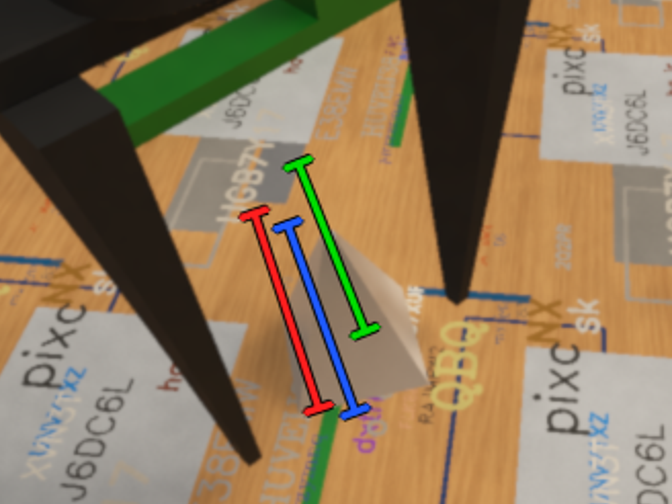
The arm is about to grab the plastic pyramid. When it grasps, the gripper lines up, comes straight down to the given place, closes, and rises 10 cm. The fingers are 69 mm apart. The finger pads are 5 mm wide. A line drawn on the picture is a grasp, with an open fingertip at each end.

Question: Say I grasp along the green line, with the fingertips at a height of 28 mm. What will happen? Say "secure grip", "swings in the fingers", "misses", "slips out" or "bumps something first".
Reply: secure grip
